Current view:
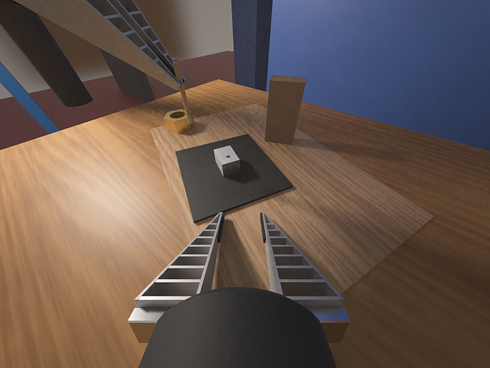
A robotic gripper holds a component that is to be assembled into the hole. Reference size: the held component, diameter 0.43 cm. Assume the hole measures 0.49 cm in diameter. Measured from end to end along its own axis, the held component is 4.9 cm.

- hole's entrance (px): [227, 156]
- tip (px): [190, 123]
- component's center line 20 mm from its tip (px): [185, 102]
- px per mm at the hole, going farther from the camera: 0.6
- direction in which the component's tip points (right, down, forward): [0.00, 0.66, 0.75]
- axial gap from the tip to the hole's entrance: 38.2 mm
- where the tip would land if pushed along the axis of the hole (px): [199, 155]
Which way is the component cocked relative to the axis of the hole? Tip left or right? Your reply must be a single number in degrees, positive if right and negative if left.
-0.2
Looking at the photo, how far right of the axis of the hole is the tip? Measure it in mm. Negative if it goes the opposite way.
-31.3
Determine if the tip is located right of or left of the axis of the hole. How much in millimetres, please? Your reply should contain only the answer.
31.3 mm left
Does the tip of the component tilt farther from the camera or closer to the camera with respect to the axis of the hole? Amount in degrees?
2.6 deg farther
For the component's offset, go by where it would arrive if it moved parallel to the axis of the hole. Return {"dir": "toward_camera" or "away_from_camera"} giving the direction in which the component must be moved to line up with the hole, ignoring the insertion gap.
{"dir": "toward_camera"}
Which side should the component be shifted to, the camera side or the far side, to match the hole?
The camera side, 10.1 mm.
